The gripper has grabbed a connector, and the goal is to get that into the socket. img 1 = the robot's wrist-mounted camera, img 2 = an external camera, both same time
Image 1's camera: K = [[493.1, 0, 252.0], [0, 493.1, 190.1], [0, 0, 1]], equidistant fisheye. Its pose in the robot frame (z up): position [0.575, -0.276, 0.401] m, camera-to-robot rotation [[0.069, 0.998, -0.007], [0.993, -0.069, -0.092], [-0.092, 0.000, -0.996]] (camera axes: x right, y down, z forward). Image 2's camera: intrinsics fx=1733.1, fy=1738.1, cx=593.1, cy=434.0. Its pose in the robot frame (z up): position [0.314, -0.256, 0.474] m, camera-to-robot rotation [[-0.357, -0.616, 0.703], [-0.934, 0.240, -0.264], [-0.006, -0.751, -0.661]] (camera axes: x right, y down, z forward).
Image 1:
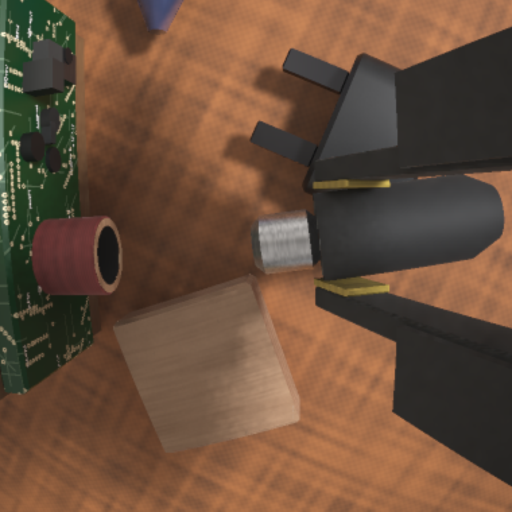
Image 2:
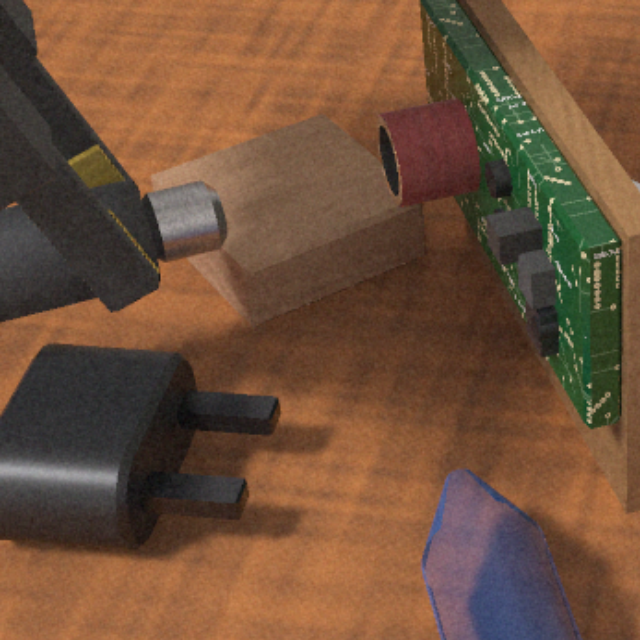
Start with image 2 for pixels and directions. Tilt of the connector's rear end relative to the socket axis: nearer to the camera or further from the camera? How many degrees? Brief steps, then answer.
If it were straight, the connector would be seen about 85° from end-on
It's seen about 82° from end-on
Its rear end leans 85 - 82 = 3° nearer to the camera, so its tip points further from the camera
So: 3 deg nearer
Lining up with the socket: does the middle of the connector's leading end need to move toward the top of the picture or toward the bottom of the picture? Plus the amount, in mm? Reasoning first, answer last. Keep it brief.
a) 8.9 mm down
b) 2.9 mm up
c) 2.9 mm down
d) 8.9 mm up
Tip at (220, 212), socket at (389, 160)
Gap along the axis ≈ 32.3 mm
Pushed straight in, it lands at (390, 176)
Its miss has a component of 15.9 px toward the bottom of the picture
Scale that way ≈ 5.43 px/mm
Offset = 15.9 / 5.43 = 2.9 mm
So: b
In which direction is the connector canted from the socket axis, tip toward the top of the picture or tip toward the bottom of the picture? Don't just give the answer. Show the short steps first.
Tip at (220, 212)
30 mm back along its center line: (55, 252)
If it were straight, that would be at (53, 247)
The difference has a component of 5.5 px toward the bottom of the picture
At about 5.71 px/mm, that's 5.5 / 5.71 = 1.0 mm
Its rear end leans asin(1.0 / 30) = 2° that way, so its tip points toward the top of the picture
So: up
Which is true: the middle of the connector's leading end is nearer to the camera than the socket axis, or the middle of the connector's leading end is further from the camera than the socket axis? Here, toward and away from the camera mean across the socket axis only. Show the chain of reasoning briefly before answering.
Image 2: tip at (220, 212), socket at (389, 160)
Image 1: tip at (254, 245), socket at (108, 255)
Let g be the gap along the axis, d the offset away from image 2's camera, and s the offset downward in image 2
s ≈ 2.9 mm
In image 2 it looks 32.1 mm out along the axis: 0.98 g + 0.19 d = 32.1
In image 1 it looks -0.6 mm across the axis (down is positive): 0.77 d - 0.63 s = -0.6
Solving: g = 32.4 mm, d = 1.6 mm
So: further
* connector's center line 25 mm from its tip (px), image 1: (368, 230)
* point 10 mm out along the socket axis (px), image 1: (150, 253)
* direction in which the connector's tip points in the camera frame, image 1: [-0.99, 0.13, 0.09]
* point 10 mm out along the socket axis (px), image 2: (337, 171)
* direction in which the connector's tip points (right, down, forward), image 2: [0.91, -0.28, 0.31]
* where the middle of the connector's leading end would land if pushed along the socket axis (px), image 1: (114, 252)
